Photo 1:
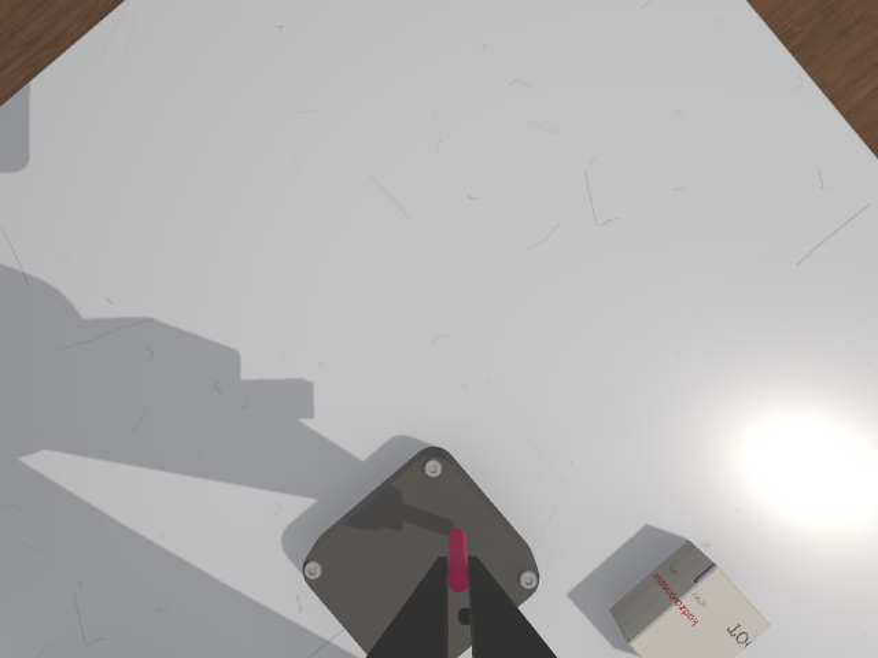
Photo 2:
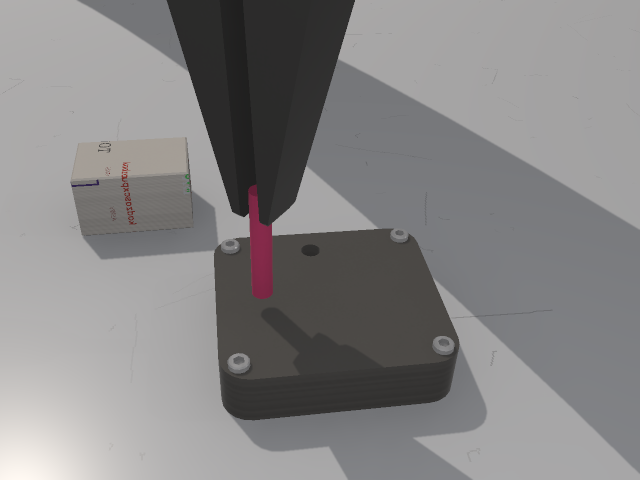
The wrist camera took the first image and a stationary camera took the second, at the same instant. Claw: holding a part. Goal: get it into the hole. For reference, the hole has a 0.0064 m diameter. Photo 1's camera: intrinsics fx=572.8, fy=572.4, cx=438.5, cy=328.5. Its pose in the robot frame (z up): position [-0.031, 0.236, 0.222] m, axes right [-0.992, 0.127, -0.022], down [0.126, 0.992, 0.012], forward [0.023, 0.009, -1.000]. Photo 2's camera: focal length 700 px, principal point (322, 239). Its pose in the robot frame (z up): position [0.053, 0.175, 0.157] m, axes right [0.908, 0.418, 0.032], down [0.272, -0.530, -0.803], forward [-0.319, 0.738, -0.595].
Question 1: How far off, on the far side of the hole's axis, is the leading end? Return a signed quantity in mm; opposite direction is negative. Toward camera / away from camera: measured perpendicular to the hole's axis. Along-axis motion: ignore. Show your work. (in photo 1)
Photo 1: leading end at (457, 536), hole at (465, 616)
Photo 2: leading end at (262, 291), hole at (310, 250)
Let g be the gap along the axis, d the offset away from photo 1's camera, and s the offset to the right in photo 1
s ≈ -1.9 mm
In photo 1 it looks -25.1 mm out along the axis: 0.46 g + 0.89 d + 0.01 s = -25.1
In photo 2 it looks -12.6 mm out along the axis: 0.79 g + 0.53 d + 0.3 s = -12.6
Solving: g = 5.6 mm, d = -31.1 mm
Final answer: -31.1
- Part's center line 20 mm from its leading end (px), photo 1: (457, 560)
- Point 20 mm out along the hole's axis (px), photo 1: (467, 648)
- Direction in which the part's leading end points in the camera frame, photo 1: [0.02, -0.01, 1.00]
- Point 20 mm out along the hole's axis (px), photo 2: (311, 199)
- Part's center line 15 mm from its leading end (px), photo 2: (261, 251)
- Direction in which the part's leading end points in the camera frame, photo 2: [-0.03, 0.80, 0.59]
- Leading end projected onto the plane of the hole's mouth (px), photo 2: (262, 306)
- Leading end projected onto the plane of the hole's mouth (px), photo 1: (456, 530)
